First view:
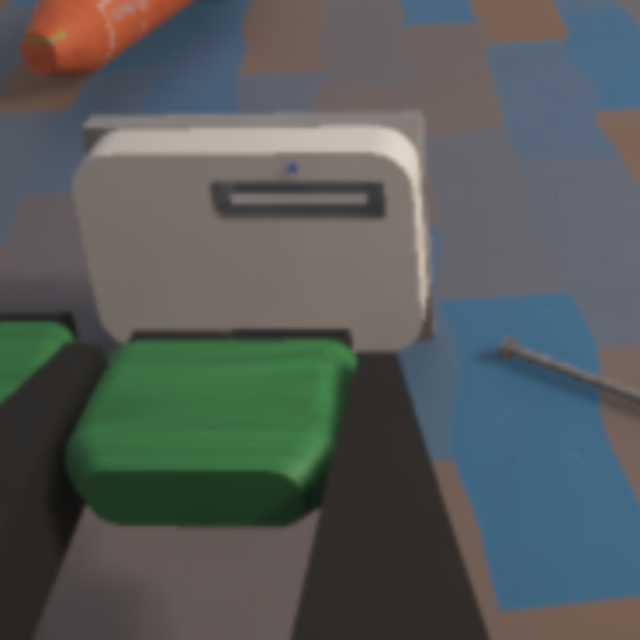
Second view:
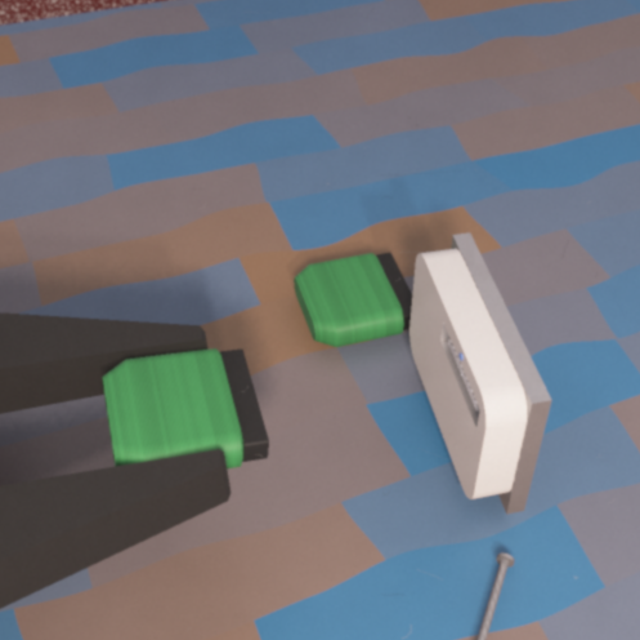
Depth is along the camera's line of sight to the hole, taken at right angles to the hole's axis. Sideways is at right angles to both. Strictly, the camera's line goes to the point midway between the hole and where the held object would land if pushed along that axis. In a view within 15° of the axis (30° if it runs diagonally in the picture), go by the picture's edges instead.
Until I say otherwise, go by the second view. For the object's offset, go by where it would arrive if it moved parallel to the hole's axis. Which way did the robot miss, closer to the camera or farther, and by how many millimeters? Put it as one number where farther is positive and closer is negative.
-5.7 mm
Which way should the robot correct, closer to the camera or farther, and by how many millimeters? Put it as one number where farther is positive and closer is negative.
+5.7 mm
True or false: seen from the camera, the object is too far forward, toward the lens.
True
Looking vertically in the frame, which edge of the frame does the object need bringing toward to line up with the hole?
The bottom edge
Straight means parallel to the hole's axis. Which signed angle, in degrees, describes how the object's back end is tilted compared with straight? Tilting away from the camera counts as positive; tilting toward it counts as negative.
-6°
